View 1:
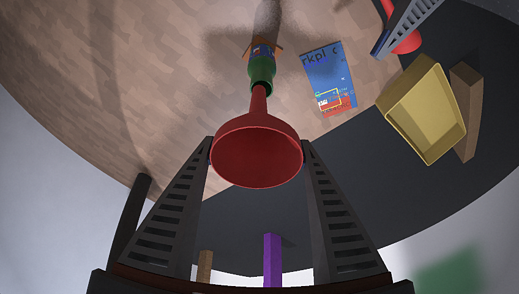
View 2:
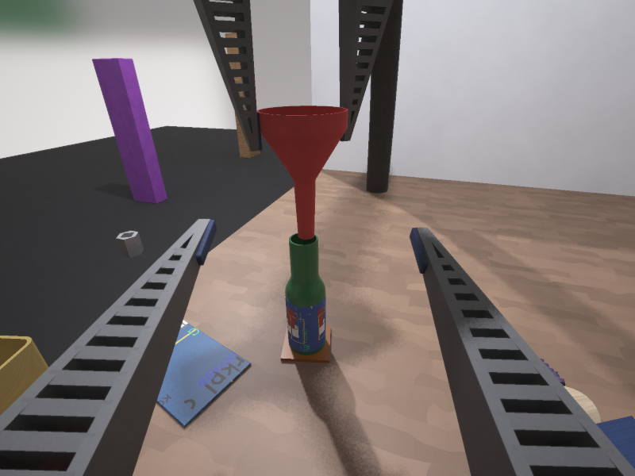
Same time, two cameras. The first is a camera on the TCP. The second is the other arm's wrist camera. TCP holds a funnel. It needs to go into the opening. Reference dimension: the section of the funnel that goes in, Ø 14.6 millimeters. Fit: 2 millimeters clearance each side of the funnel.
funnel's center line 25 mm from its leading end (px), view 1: (258, 105)
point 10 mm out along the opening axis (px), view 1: (261, 95)
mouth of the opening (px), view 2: (303, 238)
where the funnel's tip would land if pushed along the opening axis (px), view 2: (306, 237)
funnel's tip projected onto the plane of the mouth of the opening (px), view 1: (259, 89)
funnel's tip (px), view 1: (259, 90)
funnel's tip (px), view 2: (306, 235)
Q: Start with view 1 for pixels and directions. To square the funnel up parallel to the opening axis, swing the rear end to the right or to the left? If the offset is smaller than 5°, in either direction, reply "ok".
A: ok
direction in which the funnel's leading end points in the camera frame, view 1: [0.02, -0.71, 0.71]
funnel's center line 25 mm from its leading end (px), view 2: (305, 203)
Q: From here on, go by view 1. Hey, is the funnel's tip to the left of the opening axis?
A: yes
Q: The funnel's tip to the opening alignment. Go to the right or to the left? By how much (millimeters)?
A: right, 2.2 mm
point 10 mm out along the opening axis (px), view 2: (303, 225)
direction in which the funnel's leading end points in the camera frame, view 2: [0.01, 0.88, 0.47]
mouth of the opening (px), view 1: (261, 89)
